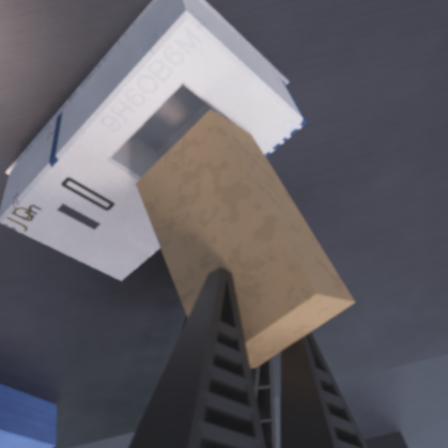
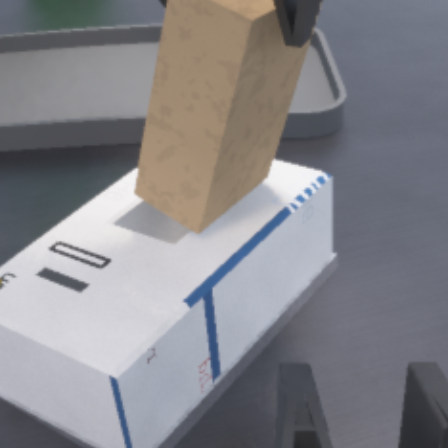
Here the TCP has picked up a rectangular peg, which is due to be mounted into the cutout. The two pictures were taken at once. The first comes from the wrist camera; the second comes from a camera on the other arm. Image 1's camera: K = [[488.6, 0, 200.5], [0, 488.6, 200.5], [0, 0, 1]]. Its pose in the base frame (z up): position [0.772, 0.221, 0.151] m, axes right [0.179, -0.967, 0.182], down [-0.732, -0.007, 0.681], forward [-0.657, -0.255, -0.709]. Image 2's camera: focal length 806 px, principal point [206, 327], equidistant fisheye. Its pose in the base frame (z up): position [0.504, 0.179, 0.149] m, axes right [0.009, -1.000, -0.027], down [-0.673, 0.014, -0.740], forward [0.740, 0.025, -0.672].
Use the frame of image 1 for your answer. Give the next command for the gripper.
Tilt the rectangular peg's rear end 12° to the left and 14° toward the viewer, pivoting on its leading end. Move the rectangular peg 6 mm to the left and 4 mm toward the viewer. Then guide it straight in.
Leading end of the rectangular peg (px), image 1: [193, 158]
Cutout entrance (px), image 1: [171, 142]
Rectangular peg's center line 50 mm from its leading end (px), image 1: [264, 300]
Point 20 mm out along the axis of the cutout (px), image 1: [177, 183]
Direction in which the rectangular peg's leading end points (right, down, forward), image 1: [-0.36, -0.75, 0.55]
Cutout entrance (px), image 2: [179, 200]
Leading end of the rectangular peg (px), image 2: [203, 185]
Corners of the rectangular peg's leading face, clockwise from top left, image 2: [133, 194], [207, 142], [268, 177], [198, 234]
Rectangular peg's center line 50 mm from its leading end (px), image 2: [244, 18]
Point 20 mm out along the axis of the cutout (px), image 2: [171, 134]
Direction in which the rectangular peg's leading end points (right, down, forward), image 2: [-0.19, 0.64, 0.75]
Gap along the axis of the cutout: 5 mm
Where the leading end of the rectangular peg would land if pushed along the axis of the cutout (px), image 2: [205, 202]
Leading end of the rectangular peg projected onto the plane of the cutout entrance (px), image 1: [191, 148]
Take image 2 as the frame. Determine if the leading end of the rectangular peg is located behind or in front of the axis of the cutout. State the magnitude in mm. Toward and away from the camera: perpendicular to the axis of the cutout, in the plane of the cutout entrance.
In front, 2 mm
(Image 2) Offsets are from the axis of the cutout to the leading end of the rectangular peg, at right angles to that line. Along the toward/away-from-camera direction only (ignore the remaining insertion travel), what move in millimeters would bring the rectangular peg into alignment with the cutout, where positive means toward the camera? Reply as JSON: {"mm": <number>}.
{"mm": -2}
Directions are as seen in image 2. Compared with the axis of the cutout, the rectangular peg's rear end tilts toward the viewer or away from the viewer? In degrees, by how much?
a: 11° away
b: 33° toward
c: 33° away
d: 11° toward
d
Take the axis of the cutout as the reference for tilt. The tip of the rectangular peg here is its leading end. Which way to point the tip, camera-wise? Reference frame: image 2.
Toward the camera.
